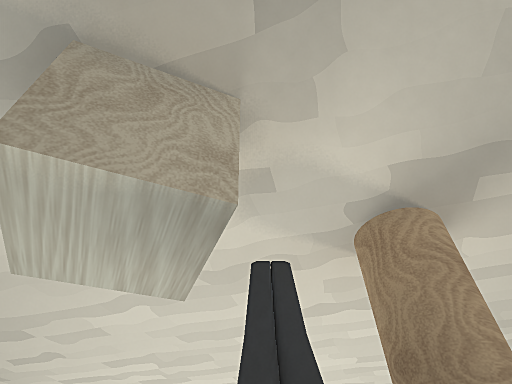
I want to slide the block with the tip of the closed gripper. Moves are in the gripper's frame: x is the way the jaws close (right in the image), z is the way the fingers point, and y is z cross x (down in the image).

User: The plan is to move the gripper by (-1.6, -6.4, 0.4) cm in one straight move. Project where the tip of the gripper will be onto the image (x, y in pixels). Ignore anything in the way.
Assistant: (217, 95)

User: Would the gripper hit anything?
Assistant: Yes

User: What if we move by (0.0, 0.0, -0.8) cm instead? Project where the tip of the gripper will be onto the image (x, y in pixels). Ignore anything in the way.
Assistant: (271, 284)
